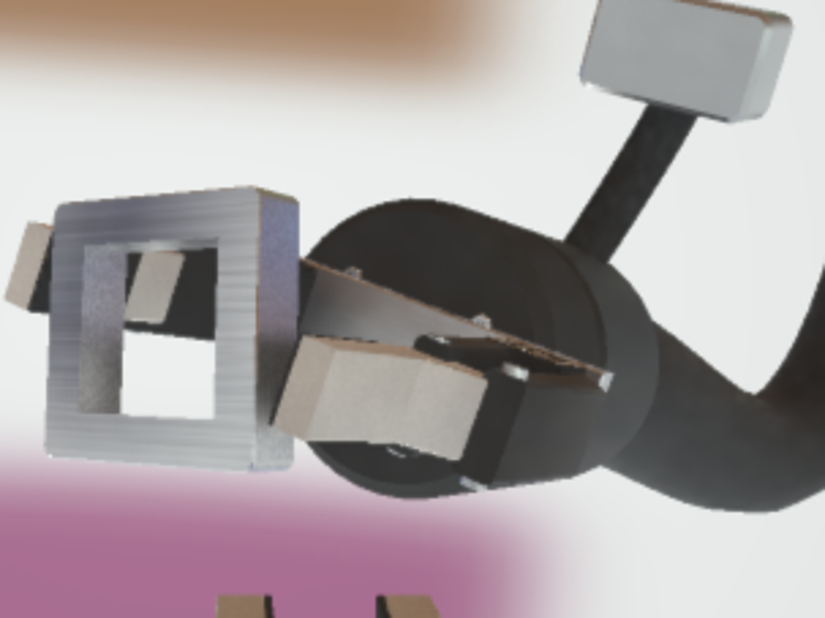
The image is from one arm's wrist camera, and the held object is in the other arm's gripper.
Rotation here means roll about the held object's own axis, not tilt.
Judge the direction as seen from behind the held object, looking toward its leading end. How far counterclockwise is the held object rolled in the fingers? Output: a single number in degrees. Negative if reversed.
-20
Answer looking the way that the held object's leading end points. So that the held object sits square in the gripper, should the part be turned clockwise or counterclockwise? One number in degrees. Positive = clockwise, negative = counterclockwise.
-20
